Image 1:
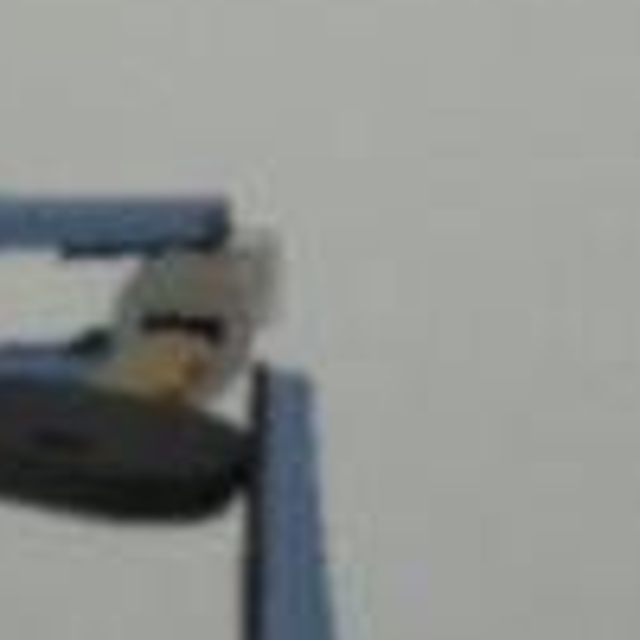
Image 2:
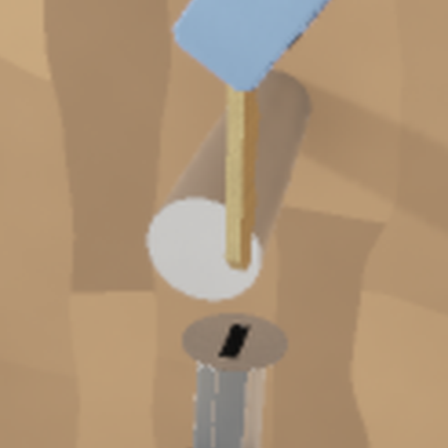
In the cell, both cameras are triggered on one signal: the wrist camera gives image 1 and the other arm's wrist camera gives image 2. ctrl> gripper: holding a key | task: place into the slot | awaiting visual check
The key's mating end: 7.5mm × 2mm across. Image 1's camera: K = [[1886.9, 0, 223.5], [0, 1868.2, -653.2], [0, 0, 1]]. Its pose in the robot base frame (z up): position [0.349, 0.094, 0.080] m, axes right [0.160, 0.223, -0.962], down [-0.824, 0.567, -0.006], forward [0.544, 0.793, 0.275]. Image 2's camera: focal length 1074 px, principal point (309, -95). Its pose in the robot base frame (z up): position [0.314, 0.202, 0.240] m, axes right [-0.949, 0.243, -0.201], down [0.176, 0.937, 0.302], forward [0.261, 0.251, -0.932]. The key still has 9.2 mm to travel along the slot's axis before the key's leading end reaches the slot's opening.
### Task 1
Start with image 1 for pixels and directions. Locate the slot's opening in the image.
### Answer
(181, 329)
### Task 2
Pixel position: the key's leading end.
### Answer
(193, 348)
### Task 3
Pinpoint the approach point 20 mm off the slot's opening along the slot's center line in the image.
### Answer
(157, 375)
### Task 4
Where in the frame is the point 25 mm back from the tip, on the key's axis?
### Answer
(128, 404)
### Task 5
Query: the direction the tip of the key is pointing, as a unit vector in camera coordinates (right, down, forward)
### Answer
[0.18, 0.32, 0.93]
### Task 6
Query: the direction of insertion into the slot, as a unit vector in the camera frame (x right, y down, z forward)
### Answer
[0.08, 0.30, 0.95]
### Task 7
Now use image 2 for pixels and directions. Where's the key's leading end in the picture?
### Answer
(241, 265)
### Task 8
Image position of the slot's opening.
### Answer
(234, 341)
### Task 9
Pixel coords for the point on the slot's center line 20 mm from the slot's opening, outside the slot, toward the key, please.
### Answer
(245, 190)
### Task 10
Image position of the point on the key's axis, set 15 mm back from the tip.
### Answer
(243, 157)
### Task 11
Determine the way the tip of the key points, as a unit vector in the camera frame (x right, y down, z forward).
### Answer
[-0.04, 0.97, 0.24]
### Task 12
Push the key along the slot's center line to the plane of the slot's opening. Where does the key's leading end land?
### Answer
(236, 333)
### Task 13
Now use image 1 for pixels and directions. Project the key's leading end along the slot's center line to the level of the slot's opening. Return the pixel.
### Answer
(202, 328)
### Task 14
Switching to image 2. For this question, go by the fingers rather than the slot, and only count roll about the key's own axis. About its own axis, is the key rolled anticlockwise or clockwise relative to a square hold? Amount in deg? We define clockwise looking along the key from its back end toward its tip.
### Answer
clockwise, 5 deg
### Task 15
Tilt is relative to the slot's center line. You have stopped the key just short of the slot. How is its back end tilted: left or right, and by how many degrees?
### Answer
Left, 2°
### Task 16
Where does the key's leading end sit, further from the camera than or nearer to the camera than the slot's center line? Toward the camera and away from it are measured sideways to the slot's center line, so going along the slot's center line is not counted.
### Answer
further
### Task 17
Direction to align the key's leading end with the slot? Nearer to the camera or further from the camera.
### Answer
nearer
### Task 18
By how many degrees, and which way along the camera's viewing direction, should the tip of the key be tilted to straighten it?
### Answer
6° toward the camera
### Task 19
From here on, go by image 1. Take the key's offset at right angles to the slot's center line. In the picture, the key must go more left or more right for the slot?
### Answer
More left
